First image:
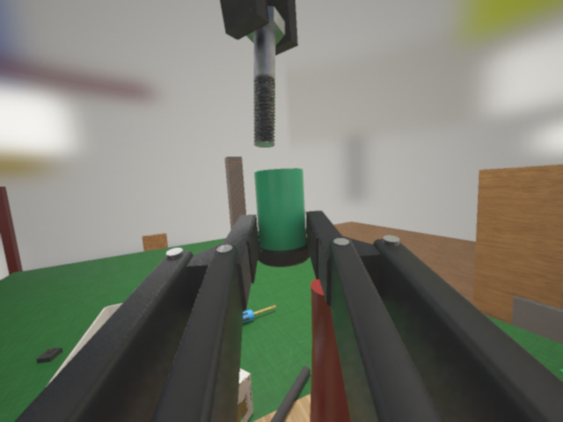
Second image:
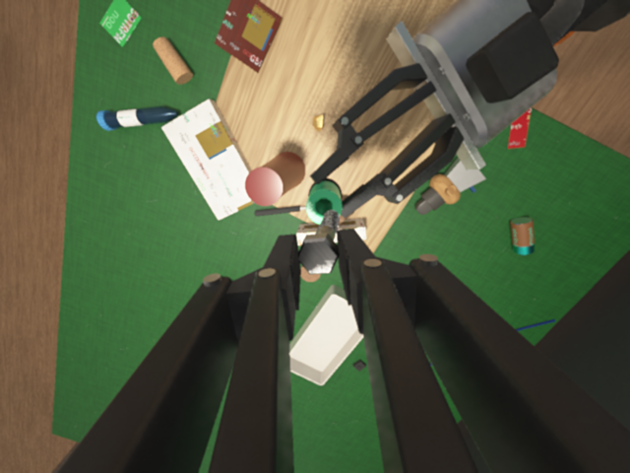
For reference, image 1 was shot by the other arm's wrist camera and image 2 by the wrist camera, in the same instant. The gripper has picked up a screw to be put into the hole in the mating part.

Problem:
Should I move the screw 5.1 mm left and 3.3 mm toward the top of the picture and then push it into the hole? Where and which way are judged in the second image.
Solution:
Not yet. Tilt the screw's rear end 6° right, pivoting on its tip. Then make that move, and slide it straight in.
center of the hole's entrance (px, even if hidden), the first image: (278, 170)
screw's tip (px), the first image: (264, 145)
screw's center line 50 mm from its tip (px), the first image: (264, 33)
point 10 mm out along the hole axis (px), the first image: (277, 148)
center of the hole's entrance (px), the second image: (323, 207)
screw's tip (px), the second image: (331, 217)
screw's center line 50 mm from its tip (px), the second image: (319, 251)
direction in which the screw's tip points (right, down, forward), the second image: [0.17, -0.35, 0.92]
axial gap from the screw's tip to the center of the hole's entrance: 11.4 mm
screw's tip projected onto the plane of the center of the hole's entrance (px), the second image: (331, 212)
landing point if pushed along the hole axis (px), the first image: (266, 170)

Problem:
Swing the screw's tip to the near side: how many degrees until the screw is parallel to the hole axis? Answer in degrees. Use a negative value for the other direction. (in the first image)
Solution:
-5

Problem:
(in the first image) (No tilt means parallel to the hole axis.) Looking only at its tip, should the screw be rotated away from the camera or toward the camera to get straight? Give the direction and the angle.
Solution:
Away from the camera, 5°
